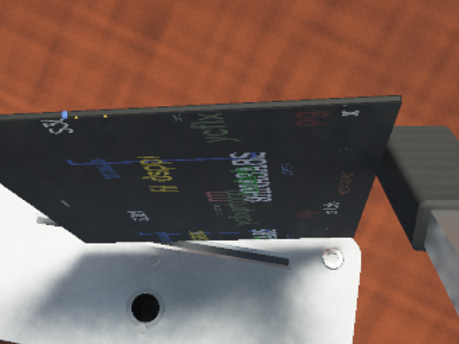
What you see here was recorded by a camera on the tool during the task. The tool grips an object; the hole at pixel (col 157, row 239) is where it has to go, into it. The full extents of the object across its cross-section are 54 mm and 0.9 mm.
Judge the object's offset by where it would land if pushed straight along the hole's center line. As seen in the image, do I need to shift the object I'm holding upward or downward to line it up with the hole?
upward
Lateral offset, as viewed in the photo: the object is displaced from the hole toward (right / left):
Right
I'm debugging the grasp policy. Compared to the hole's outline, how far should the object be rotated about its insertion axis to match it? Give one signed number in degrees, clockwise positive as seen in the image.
11°
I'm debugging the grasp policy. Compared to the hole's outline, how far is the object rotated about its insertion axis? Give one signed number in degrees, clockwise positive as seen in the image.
-11°
